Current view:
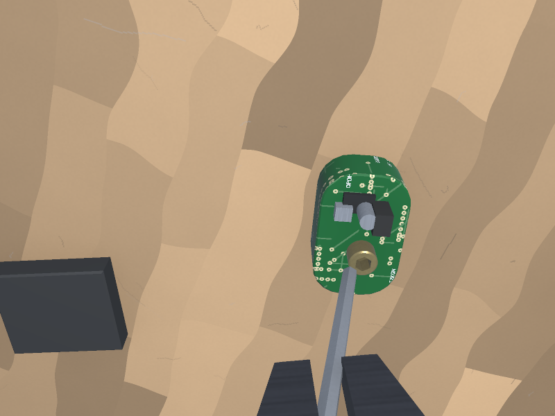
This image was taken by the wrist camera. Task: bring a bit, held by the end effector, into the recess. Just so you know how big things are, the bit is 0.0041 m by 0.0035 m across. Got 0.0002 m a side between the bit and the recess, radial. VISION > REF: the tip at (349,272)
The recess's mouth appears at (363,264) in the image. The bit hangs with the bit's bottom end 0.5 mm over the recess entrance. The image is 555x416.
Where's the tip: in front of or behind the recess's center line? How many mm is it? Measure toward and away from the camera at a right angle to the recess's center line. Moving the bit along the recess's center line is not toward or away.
Behind, 1.5 mm

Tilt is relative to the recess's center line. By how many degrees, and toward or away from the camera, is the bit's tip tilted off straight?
8 degrees, away from the camera.

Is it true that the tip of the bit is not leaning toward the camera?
Yes

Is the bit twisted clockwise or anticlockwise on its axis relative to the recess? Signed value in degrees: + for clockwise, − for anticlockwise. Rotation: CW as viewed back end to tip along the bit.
-7

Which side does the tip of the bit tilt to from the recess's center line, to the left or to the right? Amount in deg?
Right, 10 deg

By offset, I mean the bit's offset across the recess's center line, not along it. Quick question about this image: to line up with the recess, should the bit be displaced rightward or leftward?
It should be displaced rightward.

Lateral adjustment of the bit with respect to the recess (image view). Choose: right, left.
Right
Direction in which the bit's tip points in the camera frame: [0.20, -0.37, 0.91]
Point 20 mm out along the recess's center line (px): (374,311)
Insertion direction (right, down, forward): [0.01, -0.46, 0.89]
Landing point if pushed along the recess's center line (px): (349,271)
